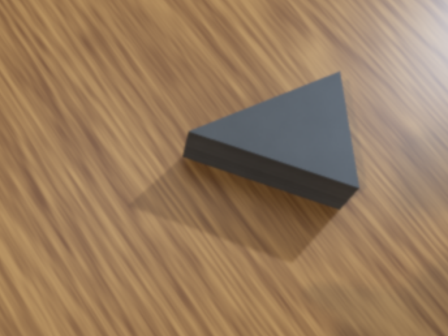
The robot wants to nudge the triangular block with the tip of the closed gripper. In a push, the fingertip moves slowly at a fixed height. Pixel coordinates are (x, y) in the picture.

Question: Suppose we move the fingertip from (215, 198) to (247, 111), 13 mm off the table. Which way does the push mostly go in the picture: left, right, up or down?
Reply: up

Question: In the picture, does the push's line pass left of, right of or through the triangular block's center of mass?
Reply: Left of it

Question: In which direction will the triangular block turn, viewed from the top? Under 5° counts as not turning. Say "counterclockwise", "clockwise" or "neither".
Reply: clockwise
